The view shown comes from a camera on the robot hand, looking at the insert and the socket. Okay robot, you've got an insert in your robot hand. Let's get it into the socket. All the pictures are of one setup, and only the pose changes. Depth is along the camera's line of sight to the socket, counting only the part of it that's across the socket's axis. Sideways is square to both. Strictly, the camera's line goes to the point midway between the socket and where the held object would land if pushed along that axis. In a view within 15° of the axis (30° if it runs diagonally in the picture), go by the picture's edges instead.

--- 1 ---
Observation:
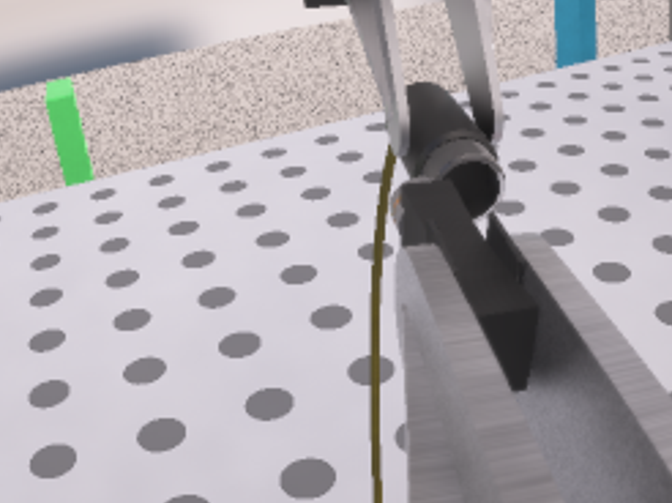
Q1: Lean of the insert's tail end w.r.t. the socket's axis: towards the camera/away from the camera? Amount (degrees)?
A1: towards, 2°
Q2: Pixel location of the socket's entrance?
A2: (469, 191)

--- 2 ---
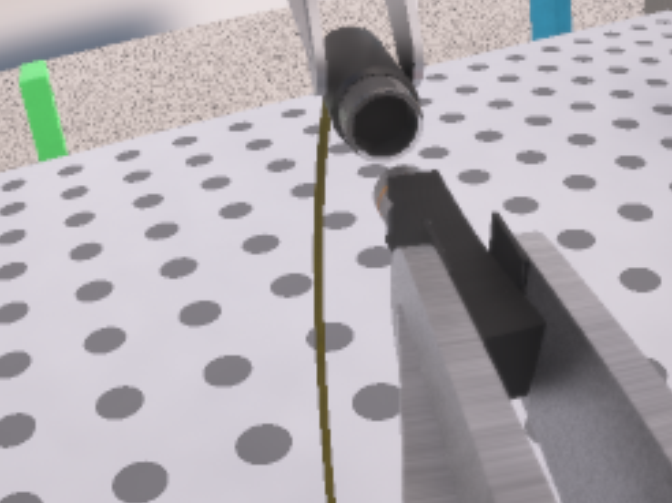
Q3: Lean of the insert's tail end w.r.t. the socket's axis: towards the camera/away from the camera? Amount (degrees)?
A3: away, 4°
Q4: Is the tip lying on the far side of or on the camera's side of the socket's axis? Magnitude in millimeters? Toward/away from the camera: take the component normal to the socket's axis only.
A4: far side, 8.5 mm
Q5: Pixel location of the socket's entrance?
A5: (385, 127)

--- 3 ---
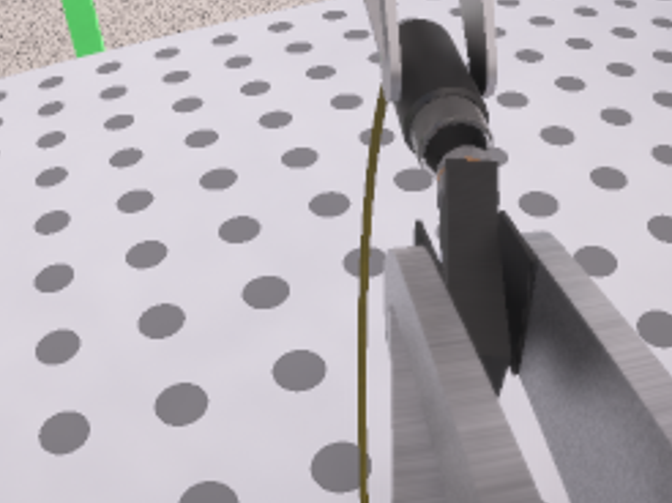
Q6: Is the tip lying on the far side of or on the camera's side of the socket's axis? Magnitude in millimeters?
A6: camera's side, 1.8 mm
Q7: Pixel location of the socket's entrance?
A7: (455, 150)

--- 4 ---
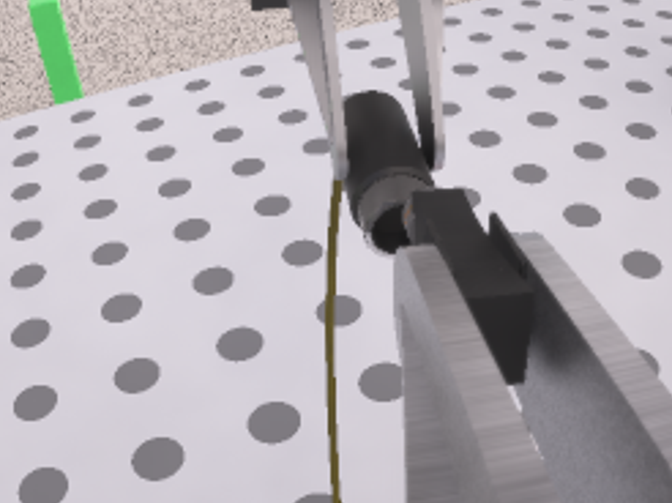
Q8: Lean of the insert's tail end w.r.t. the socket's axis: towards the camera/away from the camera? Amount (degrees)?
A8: towards, 18°
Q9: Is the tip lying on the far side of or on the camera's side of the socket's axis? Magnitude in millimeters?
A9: camera's side, 3.7 mm
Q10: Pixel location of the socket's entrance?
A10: (402, 230)

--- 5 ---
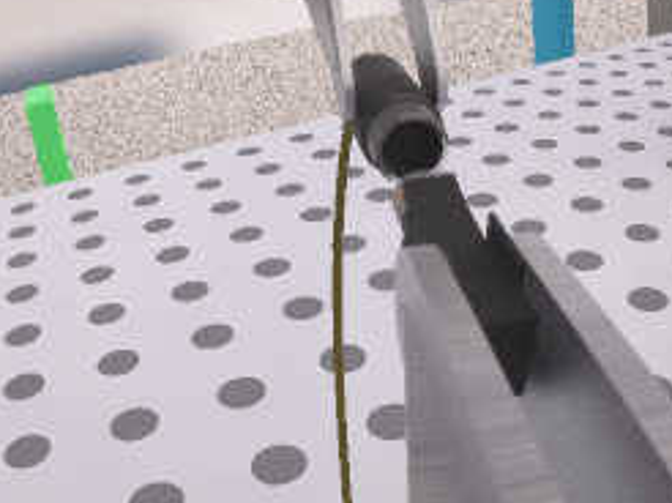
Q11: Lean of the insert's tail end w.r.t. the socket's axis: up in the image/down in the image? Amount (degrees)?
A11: down, 1°
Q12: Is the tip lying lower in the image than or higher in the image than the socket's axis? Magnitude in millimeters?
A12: lower, 4.8 mm
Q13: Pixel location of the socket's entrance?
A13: (412, 150)

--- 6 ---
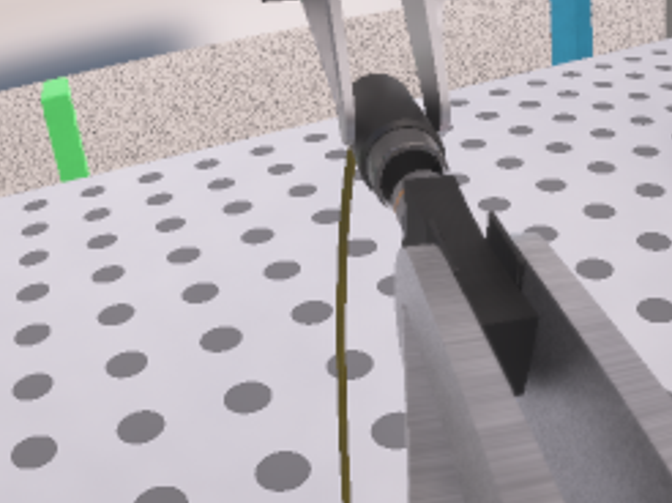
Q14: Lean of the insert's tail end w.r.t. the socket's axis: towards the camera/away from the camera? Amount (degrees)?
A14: 0°
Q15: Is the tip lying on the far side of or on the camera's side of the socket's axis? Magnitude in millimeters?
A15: 0.0 mm
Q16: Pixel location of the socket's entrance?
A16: (412, 179)

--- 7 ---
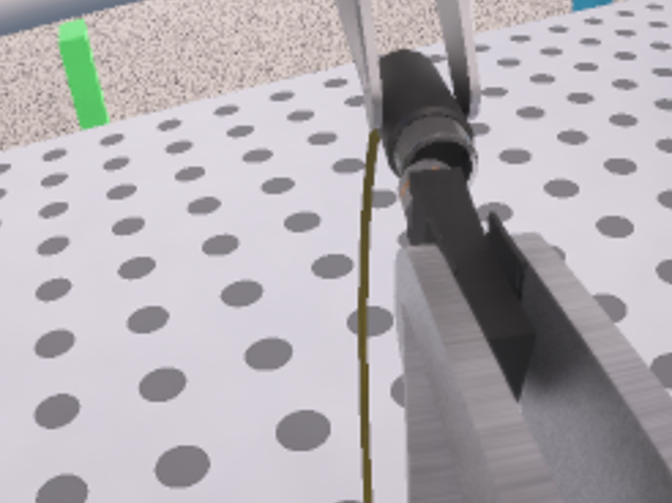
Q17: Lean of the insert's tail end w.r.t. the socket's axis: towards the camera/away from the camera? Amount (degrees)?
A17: 0°
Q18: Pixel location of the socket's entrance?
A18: (440, 170)

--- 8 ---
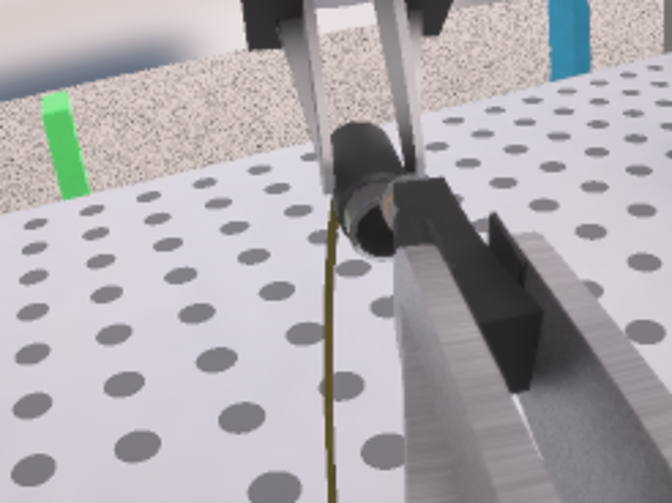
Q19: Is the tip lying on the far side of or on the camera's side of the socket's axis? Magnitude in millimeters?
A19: camera's side, 10.7 mm
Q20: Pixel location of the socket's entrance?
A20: (386, 230)
